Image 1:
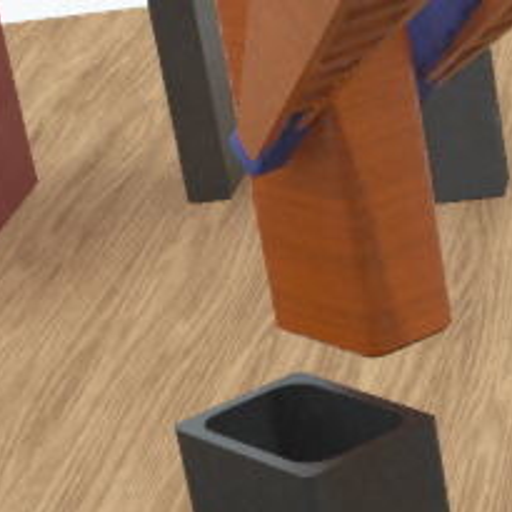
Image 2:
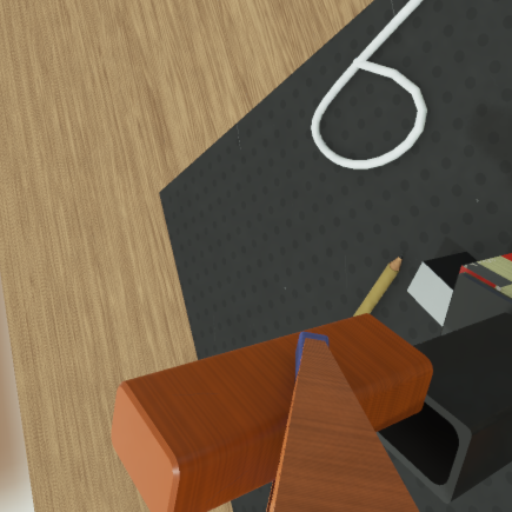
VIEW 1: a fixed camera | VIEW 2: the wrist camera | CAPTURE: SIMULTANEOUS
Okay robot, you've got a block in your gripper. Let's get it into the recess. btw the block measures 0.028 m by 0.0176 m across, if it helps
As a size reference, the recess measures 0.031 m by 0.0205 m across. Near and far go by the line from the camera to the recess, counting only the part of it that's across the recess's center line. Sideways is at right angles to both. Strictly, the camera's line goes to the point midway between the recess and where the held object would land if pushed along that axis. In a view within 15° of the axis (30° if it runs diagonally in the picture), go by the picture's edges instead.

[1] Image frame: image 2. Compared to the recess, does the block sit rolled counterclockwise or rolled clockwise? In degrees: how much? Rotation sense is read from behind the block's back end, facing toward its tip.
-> clockwise, 1°
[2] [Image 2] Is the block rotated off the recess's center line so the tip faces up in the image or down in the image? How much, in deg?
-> 0°
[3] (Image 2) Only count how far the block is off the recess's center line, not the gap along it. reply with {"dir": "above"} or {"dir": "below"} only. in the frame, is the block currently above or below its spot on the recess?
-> {"dir": "above"}
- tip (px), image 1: [364, 327]
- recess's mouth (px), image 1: [302, 421]
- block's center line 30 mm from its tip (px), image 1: [332, 143]
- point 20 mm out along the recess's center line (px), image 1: [279, 299]
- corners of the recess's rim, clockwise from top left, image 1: [191, 424], [295, 378], [417, 419], [310, 468]
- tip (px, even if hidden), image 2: [391, 360]
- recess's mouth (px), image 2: [411, 427]
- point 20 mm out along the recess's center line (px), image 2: [363, 450]
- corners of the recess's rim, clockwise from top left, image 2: [381, 366], [463, 433], [443, 493], [366, 421]
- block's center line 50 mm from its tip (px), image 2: [249, 412]
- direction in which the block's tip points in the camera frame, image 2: [0.76, -0.03, 0.64]
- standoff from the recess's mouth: 0.007 m
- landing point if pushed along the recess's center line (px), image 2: [407, 354]
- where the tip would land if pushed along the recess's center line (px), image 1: [371, 367]
